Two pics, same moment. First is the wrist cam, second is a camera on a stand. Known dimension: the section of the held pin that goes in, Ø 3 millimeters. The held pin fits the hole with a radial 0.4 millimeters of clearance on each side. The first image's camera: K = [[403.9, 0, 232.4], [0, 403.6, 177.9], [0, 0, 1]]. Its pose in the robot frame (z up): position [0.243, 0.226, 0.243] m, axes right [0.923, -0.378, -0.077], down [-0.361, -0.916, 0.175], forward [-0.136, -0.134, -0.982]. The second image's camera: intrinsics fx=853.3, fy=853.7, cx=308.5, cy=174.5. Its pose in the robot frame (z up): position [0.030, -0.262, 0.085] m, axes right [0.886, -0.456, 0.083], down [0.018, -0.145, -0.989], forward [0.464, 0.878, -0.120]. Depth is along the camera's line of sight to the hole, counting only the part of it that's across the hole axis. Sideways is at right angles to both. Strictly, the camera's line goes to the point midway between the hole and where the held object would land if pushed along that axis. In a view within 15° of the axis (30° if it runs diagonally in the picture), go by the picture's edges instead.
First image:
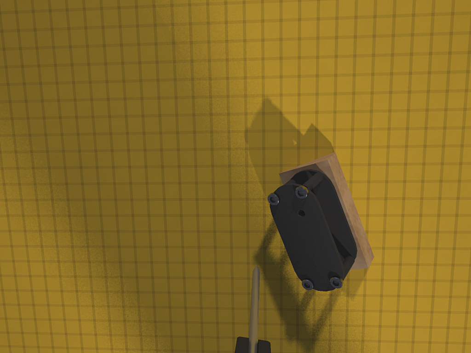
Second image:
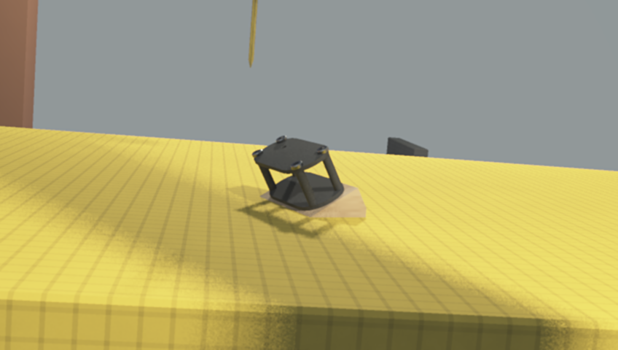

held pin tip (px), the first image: (256, 265)
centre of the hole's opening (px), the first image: (301, 213)
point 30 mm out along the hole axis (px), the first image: (274, 239)
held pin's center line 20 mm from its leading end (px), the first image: (255, 297)
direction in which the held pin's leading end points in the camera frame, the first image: [0.08, -0.39, 0.92]
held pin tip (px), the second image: (250, 67)
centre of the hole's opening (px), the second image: (282, 147)
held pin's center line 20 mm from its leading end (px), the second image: (253, 31)
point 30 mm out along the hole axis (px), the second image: (262, 99)
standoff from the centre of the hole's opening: 49 mm
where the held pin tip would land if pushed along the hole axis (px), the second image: (285, 147)
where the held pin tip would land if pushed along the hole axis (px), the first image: (303, 216)

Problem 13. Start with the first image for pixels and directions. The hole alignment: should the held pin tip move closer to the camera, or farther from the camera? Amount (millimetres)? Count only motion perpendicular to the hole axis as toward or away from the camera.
1 mm closer

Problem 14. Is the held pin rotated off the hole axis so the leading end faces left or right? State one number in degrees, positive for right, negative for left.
-22

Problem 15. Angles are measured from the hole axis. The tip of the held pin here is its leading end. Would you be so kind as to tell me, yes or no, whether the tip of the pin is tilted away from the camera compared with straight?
Yes

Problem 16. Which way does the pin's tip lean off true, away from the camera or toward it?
Away
